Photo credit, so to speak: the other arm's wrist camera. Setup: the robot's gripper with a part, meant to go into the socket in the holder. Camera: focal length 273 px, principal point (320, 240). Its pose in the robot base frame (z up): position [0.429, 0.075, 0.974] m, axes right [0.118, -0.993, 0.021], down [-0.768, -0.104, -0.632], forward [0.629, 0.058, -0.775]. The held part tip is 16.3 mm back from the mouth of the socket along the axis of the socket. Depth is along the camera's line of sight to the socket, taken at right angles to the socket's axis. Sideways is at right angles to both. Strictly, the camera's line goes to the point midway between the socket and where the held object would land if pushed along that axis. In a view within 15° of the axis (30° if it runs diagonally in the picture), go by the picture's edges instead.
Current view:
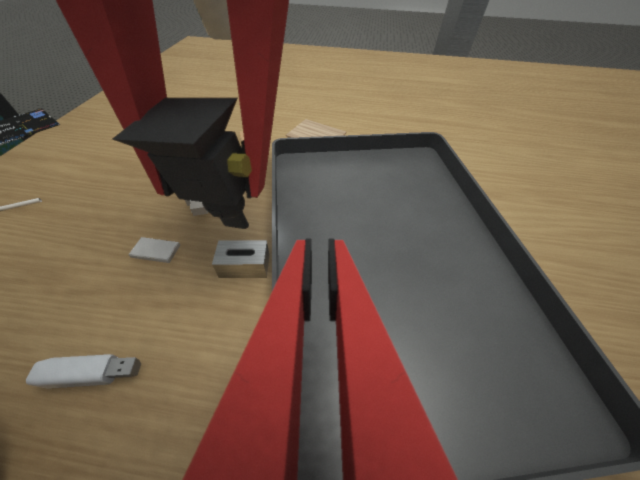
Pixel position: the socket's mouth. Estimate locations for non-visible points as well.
(240, 252)
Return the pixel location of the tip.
(236, 225)
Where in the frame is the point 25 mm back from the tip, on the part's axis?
(219, 193)
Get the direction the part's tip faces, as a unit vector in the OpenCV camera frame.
[0.13, 0.62, 0.77]
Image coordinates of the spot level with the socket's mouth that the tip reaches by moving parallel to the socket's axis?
(242, 241)
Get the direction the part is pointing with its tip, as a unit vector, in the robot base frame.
[0.02, -0.15, -0.99]
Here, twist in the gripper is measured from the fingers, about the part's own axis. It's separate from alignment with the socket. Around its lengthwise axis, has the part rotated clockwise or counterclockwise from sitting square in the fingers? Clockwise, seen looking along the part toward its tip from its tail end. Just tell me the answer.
clockwise
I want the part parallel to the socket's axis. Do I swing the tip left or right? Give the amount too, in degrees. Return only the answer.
8° left
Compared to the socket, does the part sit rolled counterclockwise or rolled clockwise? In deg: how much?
18° clockwise
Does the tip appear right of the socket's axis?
yes
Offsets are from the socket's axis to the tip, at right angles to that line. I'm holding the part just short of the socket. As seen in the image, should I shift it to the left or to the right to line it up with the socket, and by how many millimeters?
To the left, 3.0 mm
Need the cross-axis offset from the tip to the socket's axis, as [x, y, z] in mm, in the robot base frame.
[-8.2, -1.4, 0.0]
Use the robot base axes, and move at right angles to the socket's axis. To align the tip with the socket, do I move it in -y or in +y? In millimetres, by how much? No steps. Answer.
1.4 mm -y
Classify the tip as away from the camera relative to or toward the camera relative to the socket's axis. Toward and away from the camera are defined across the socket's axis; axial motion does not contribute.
away
